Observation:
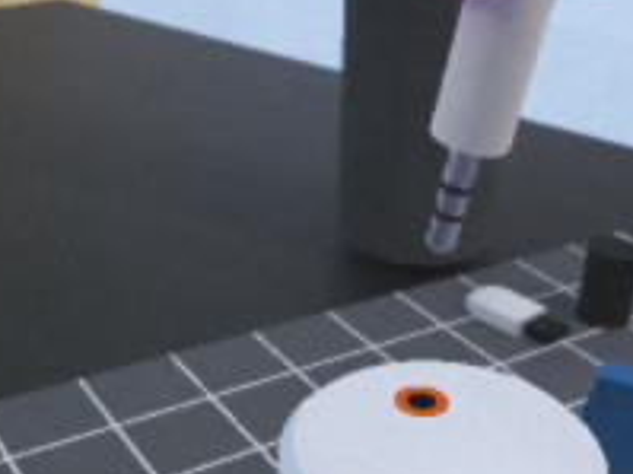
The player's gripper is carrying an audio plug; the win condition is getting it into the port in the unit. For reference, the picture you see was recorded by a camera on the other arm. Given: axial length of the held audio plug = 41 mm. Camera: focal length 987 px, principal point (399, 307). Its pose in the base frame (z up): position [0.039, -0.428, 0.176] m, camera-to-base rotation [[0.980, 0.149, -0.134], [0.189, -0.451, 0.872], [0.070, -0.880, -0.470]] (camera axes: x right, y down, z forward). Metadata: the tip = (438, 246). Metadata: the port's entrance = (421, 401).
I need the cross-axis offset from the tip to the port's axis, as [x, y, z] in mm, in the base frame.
[-0.6, 2.7, 0.0]
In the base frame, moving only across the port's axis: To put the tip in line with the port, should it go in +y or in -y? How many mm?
+y, 2.7 mm
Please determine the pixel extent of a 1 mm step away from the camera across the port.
4.2
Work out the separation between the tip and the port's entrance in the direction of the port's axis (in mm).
23.6 mm
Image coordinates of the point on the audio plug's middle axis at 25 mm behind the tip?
(497, 42)
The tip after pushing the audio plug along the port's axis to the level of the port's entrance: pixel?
(422, 413)
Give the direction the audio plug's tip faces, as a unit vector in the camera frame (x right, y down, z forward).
[-0.22, 0.82, 0.52]
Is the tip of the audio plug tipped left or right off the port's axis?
Left
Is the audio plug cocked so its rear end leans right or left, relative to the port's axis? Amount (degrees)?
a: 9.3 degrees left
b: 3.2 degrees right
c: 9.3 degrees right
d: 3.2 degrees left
c
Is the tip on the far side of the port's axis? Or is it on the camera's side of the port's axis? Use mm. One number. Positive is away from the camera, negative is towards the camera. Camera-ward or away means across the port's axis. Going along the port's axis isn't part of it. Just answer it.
-2.7
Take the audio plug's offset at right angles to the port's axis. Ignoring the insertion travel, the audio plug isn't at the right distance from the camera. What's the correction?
Move it farther from the camera.
